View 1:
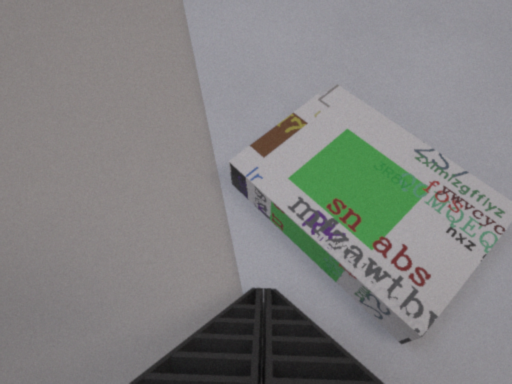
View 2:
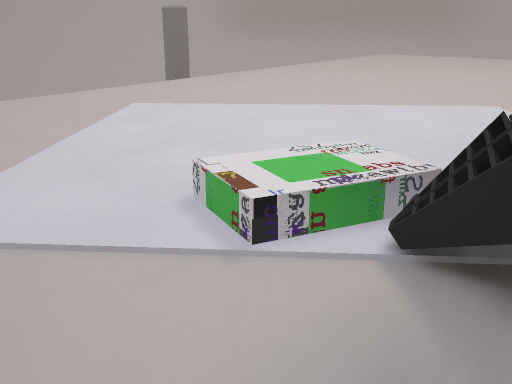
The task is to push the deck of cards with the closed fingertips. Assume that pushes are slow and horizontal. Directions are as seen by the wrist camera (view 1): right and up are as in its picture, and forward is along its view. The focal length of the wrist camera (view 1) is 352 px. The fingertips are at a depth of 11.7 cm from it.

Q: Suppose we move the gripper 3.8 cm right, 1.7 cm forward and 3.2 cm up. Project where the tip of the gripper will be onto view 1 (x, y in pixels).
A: (361, 201)

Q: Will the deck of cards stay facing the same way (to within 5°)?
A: Yes

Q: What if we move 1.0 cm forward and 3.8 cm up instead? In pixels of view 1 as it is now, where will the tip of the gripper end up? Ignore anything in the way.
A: (262, 184)

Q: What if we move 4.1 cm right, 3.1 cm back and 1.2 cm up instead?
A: (434, 287)

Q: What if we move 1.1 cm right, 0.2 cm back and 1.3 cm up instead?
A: (297, 260)
